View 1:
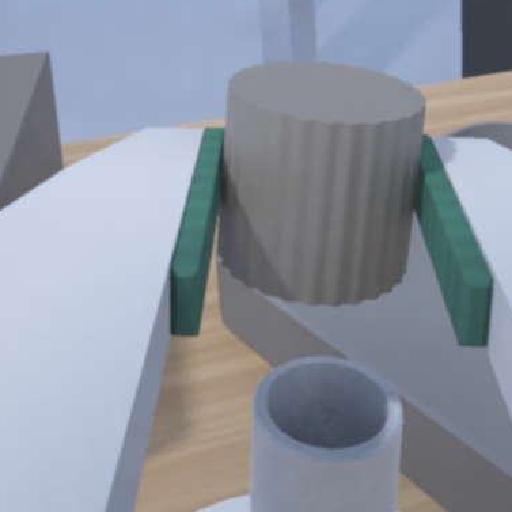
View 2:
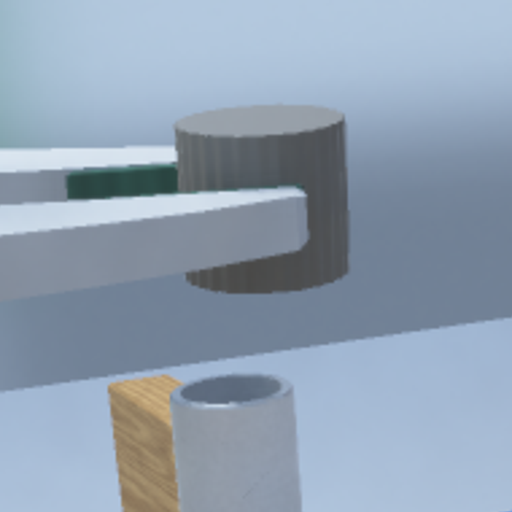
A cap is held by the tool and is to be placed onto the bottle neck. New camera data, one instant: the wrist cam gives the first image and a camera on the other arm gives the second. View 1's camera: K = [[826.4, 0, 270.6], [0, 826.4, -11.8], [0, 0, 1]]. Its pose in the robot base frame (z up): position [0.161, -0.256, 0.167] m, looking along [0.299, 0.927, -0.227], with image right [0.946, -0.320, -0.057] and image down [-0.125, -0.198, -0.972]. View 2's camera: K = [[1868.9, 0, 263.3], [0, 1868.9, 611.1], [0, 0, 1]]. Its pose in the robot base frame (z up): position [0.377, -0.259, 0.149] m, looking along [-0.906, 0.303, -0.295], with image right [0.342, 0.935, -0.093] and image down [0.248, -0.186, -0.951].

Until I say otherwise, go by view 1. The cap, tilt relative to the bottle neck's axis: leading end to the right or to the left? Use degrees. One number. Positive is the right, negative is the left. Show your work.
Leading end at (311, 252)
10 mm back along its center line: (320, 152)
If it were straight, that would be at (315, 153)
The difference has a component of 5.1 px to the right
At about 10.91 px/mm, that's 5.1 / 10.91 = 0.5 mm
Its tail end leans asin(0.5 / 10) = 3° that way, so its leading end points to the left
So: -3
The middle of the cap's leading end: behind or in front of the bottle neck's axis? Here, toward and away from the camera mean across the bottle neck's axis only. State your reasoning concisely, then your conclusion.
View 1: leading end at (311, 252), bottle neck at (327, 402)
View 2: leading end at (267, 271), bottle neck at (231, 389)
Let g be the gap along the axis, d the offset away from view 1's camera, and s the offset to the right in view 1
s ≈ -2.1 mm
In view 1 it looks 12.5 mm out along the axis: 0.78 g + 0.62 d + 0.01 s = 12.5
In view 2 it looks 4.9 mm across the axis (right is positive): 1.0 d - 0.09 s = 4.9
Solving: g = 12.3 mm, d = 4.7 mm
So: behind
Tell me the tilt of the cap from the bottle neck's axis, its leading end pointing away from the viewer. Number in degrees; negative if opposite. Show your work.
If it were straight, the cap would be seen about 60° from end-on
It's seen about 62° from end-on
Its tail end leans 62 - 60 = 2° away from the viewer, so its leading end points toward the viewer
So: -2
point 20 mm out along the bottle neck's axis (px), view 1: (337, 200)
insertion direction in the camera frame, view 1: [-0.03, 0.98, 0.21]
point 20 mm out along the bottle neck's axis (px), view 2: (216, 205)
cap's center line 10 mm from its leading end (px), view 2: (262, 178)
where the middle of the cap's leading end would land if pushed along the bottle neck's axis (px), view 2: (275, 381)
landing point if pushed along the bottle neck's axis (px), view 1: (306, 366)
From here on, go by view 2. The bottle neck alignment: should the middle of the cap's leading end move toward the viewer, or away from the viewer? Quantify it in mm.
1.8 mm toward
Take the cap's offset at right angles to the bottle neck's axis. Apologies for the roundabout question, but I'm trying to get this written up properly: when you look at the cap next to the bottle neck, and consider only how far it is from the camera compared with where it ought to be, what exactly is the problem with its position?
It's too far from the camera
